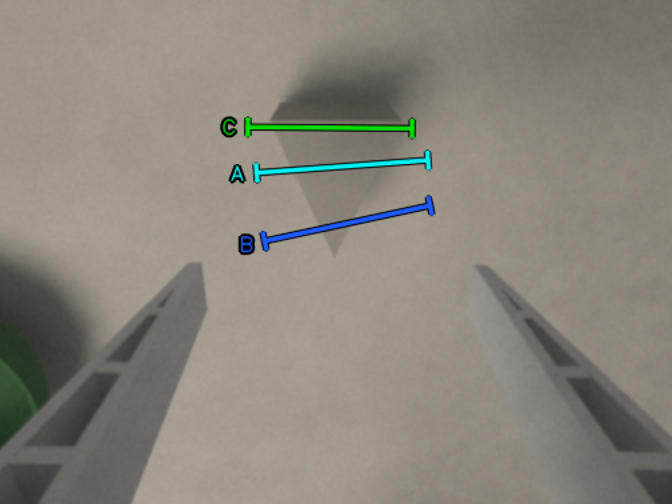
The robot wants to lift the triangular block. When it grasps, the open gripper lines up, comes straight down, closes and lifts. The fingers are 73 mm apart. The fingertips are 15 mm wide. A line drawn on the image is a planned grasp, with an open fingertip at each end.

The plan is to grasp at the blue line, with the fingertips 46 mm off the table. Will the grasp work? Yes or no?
No
